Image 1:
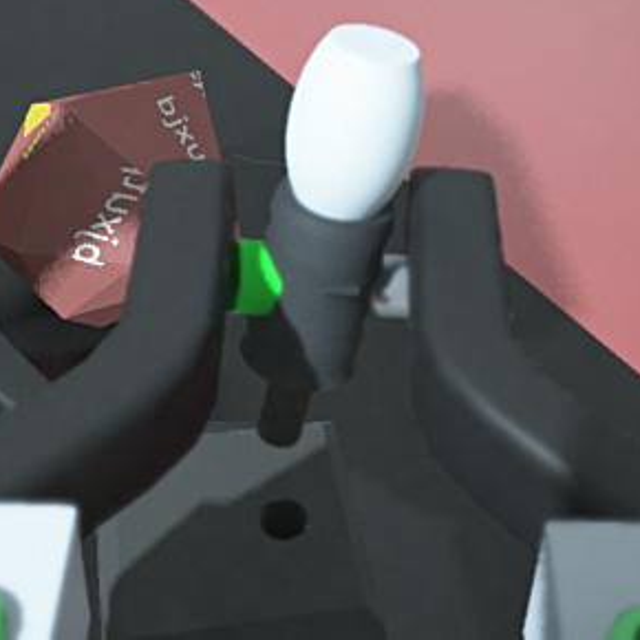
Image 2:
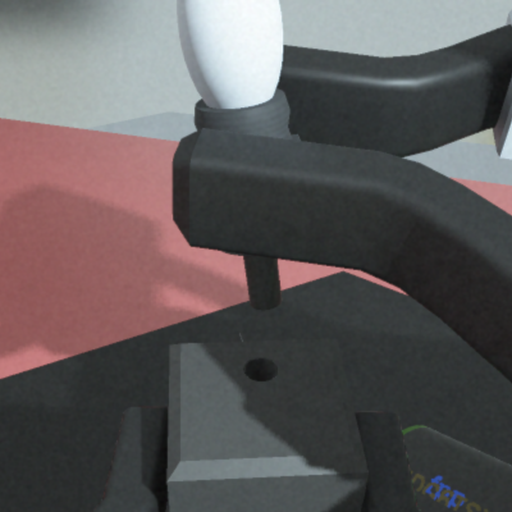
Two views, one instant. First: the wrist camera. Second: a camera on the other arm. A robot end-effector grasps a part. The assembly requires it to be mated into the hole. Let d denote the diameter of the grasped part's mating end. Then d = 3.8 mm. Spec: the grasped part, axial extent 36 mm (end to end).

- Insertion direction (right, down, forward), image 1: [-0.08, 0.84, 0.53]
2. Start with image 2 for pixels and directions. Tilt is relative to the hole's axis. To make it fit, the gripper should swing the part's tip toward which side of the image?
Left
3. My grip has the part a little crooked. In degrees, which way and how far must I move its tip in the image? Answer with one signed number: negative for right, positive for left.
8.2°
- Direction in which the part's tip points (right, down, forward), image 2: [0.12, 0.84, 0.53]
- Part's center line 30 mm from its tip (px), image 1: (356, 119)
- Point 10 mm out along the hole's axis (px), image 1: (290, 442)
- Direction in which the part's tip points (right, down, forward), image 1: [-0.21, 0.90, 0.38]
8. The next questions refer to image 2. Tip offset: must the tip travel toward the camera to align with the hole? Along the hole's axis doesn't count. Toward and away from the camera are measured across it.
No
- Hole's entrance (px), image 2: (261, 369)
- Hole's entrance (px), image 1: (283, 519)
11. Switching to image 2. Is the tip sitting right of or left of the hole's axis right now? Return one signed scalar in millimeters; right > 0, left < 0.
0.3
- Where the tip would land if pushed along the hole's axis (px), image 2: (263, 375)
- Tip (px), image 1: (278, 433)
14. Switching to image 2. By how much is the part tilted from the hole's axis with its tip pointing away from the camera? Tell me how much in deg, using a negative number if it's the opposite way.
-8.7
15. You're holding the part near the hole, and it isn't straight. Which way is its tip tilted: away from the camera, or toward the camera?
toward
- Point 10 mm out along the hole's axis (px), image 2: (263, 307)
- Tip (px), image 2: (266, 302)
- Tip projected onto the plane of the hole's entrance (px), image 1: (271, 522)
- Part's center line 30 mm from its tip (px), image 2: (230, 26)
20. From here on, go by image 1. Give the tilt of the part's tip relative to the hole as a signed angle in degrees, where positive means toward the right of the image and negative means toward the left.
-7.4°
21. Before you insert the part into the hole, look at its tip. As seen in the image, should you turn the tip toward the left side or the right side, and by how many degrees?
The right side, 7.4 degrees
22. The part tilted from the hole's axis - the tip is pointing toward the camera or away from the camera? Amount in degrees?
Toward, 9.4 degrees
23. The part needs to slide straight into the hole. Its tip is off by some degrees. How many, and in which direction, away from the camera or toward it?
9.4 degrees, toward the camera.
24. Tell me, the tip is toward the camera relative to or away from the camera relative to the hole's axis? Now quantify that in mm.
Toward, 0.5 mm
